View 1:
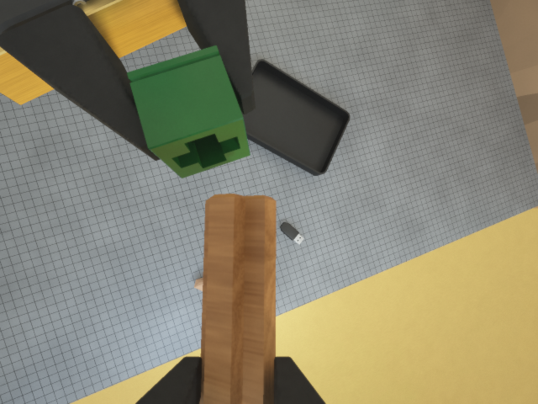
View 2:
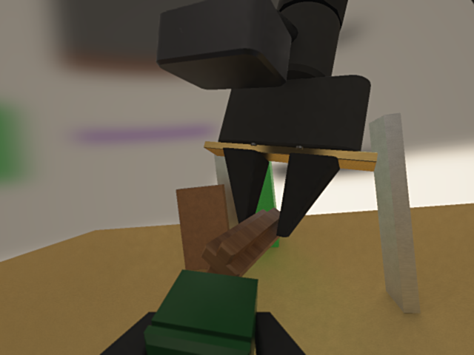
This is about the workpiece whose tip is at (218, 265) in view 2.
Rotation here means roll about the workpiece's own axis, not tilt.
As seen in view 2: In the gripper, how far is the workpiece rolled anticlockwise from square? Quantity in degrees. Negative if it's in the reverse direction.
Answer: -25
